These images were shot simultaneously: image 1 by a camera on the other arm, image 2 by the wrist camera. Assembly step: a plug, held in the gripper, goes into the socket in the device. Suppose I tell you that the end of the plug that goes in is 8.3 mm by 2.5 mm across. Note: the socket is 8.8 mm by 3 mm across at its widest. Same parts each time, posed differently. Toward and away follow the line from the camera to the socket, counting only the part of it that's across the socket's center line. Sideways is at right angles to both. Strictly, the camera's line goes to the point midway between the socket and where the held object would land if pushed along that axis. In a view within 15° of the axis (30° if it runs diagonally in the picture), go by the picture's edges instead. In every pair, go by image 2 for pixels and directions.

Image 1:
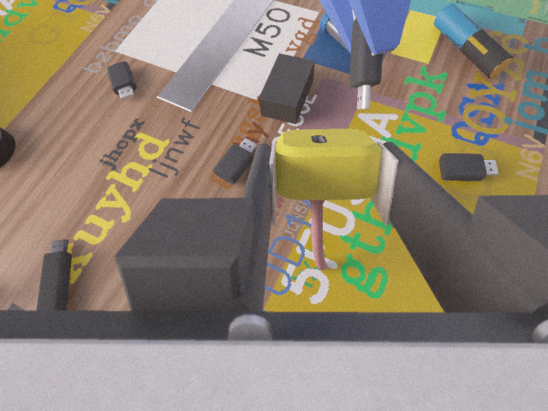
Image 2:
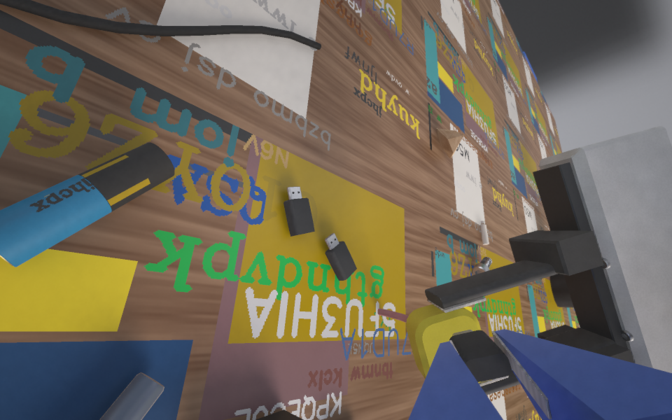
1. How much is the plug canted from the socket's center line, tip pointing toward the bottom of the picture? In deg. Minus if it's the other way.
-8
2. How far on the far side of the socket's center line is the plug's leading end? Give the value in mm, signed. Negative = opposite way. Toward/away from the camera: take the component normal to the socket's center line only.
-11.7
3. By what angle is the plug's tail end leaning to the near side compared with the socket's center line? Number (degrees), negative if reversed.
6
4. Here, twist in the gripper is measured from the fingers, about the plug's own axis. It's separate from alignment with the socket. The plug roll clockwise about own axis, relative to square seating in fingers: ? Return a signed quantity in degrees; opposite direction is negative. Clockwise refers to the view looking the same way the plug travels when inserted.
0
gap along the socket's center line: 9.0 mm

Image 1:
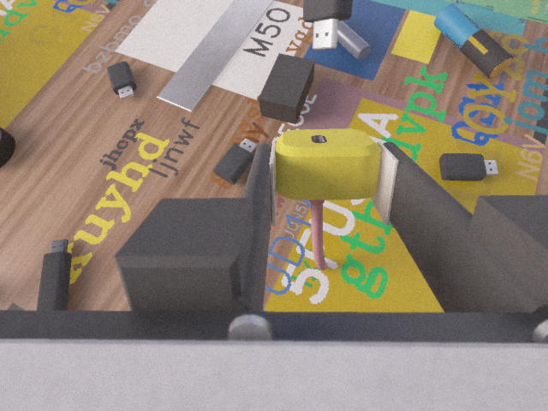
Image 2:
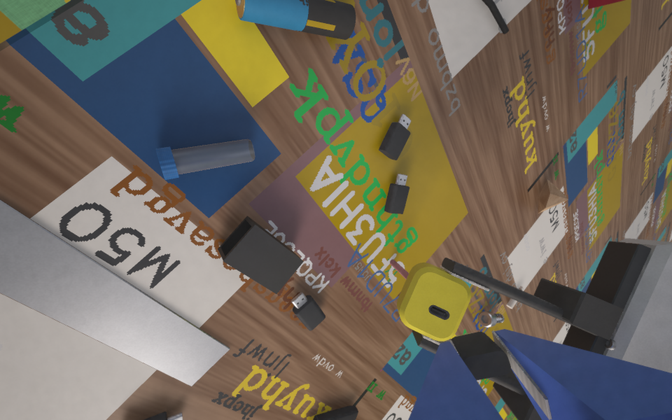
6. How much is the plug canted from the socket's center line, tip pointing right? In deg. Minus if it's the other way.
2
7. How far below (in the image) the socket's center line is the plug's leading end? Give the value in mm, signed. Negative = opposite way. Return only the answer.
1.3
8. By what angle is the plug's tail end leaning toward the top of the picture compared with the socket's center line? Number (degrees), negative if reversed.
4
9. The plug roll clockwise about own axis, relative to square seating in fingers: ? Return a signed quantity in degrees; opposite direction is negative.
0
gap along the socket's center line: 26.4 mm

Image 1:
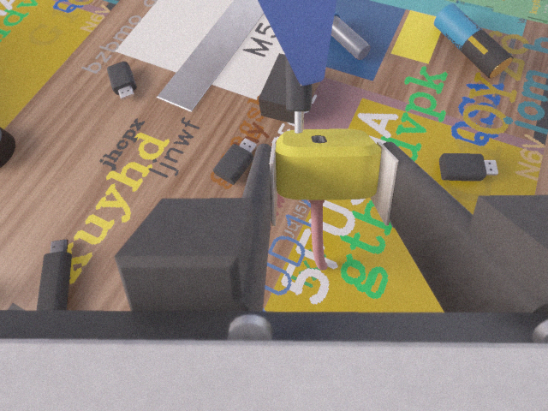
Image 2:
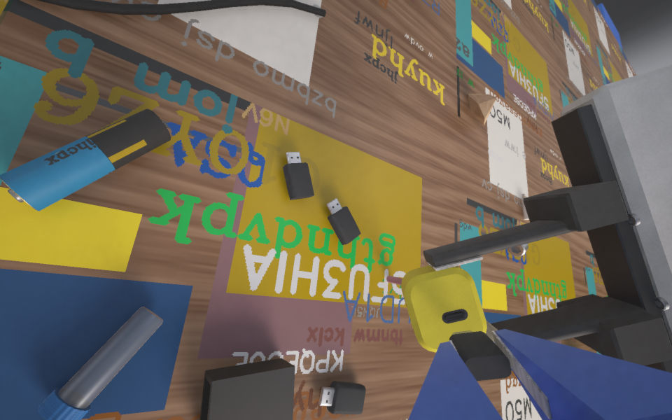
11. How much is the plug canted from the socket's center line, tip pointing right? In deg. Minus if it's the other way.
0
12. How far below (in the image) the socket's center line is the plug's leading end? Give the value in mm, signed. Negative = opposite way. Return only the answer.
6.1
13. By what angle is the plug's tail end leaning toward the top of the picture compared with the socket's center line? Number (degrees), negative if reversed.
0
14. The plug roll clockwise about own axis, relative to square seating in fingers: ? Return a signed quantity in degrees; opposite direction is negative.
6
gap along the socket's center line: 2.9 mm

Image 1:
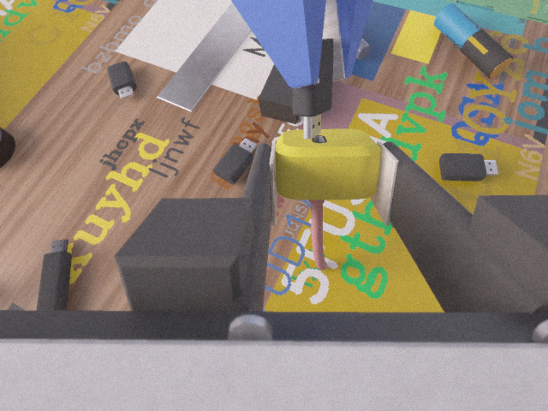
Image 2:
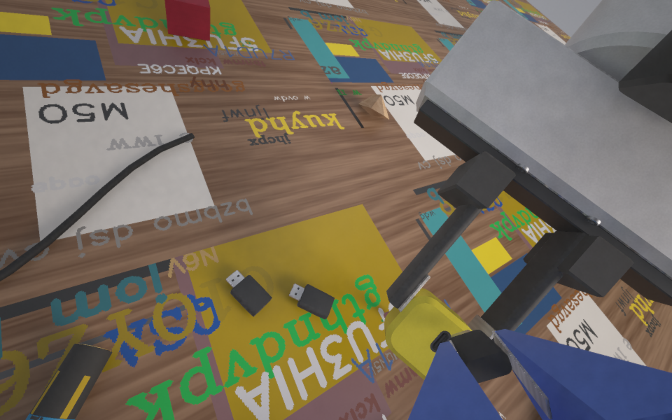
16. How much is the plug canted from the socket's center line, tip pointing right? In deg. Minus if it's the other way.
-2
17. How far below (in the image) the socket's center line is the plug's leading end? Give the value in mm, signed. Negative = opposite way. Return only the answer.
-4.4
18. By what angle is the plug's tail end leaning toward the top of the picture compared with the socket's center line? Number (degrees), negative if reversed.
1
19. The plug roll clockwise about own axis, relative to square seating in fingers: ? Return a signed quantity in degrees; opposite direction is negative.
-4
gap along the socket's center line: 3.0 mm
